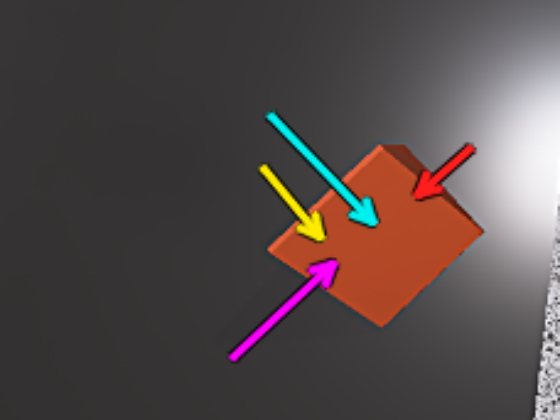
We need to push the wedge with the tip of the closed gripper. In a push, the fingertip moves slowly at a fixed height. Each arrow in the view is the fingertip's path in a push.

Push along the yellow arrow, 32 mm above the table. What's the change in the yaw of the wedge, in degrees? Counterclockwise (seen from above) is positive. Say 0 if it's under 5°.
22
